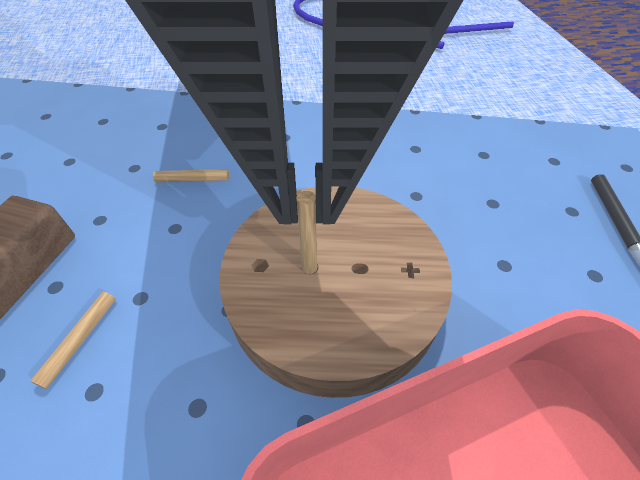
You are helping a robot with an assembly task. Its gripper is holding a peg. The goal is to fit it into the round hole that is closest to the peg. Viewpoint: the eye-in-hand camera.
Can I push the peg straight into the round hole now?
Yes. It's lined up and straight, so push it straight in.
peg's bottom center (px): (309, 267)
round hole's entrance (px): (309, 267)
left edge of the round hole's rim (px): (301, 267)
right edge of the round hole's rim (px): (318, 266)
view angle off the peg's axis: 35 deg
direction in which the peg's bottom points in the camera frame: [0.00, 0.63, 0.78]

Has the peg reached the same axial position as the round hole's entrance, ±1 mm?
yes
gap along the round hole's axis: 0.2 mm
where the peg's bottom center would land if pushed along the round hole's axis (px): (309, 267)
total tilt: 0 deg
